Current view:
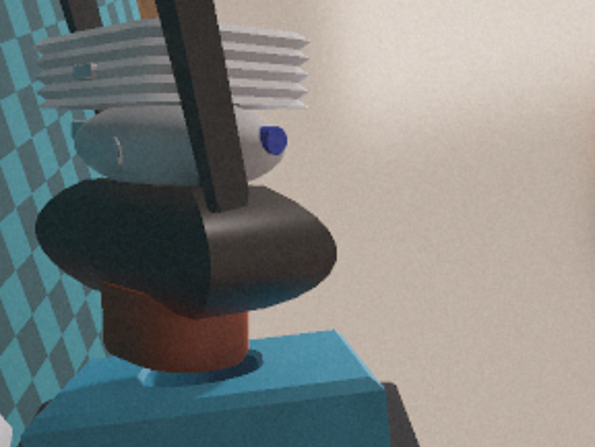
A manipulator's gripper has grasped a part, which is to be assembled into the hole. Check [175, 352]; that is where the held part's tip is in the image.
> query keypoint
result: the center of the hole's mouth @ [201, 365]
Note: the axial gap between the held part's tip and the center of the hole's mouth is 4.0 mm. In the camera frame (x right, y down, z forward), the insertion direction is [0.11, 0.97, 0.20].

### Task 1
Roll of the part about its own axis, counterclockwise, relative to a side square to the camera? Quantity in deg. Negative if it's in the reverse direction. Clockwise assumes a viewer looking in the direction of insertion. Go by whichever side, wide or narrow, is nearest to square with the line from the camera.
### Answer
32
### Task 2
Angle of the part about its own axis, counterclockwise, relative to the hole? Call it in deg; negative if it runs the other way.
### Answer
36
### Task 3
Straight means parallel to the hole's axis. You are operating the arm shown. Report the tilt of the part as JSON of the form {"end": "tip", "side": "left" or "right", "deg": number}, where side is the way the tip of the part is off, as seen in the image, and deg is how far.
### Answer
{"end": "tip", "side": "left", "deg": 6}
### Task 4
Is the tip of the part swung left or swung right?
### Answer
It's swung left.
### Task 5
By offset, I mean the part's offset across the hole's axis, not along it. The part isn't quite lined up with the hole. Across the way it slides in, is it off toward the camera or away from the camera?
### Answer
toward
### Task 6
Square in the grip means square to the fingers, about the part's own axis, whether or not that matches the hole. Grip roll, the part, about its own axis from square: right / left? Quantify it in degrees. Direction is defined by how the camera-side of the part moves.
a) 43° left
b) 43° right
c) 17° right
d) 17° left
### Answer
c
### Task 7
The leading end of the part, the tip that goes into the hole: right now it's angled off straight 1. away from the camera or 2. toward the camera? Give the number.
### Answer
1
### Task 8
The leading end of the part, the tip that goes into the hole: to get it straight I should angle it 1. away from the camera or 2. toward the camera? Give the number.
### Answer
2
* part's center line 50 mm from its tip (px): [165, 54]
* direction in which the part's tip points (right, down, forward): [-0.01, 0.96, 0.26]
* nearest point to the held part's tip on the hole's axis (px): [198, 344]
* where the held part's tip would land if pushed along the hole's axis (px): [178, 373]
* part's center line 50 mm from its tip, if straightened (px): [133, 59]
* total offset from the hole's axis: 6.2 mm
